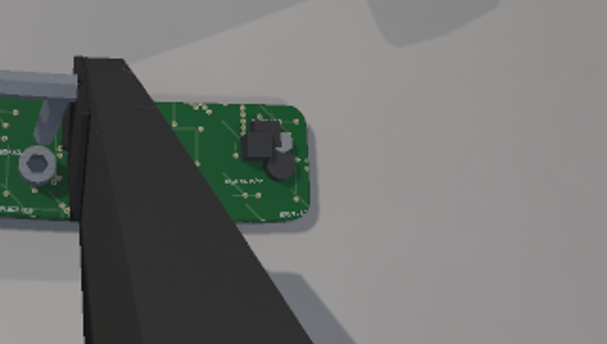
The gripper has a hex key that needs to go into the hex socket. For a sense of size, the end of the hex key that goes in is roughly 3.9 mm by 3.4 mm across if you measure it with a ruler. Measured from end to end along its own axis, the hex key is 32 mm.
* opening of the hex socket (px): [37, 163]
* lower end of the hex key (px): [44, 135]
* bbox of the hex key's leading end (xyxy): [33, 125, 54, 145]
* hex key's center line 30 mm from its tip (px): [61, 88]
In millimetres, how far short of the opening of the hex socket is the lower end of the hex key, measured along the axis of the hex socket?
Hard to tell from nearly end-on: roughly 17 to 33 mm. A side view would settle it.
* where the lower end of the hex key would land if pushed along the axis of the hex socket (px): [37, 162]
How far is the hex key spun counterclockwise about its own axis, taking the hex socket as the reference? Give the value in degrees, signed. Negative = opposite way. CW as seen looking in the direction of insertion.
0
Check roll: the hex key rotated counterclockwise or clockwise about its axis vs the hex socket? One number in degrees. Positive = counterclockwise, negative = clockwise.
0
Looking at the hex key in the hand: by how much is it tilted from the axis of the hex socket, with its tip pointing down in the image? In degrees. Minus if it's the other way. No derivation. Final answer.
0
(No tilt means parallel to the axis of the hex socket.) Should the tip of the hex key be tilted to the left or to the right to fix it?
The tip should be tilted to the right.
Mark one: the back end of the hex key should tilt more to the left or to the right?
left
